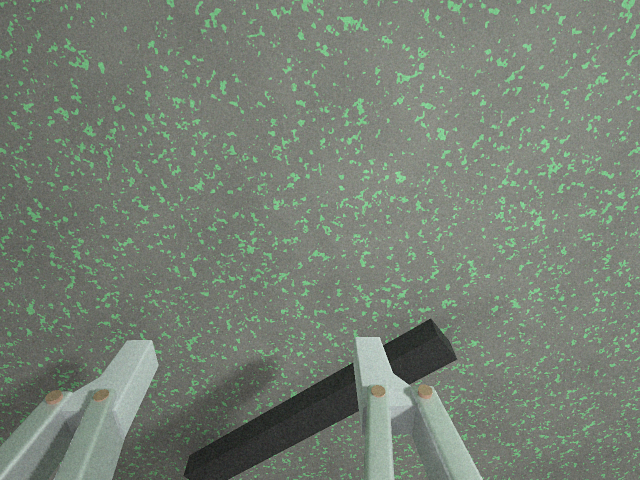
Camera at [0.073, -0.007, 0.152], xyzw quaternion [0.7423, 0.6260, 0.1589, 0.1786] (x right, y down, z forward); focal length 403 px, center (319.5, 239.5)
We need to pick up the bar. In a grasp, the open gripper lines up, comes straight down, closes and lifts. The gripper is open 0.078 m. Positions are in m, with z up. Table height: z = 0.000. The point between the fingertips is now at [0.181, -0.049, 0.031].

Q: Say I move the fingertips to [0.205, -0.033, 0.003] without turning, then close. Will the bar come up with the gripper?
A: No.
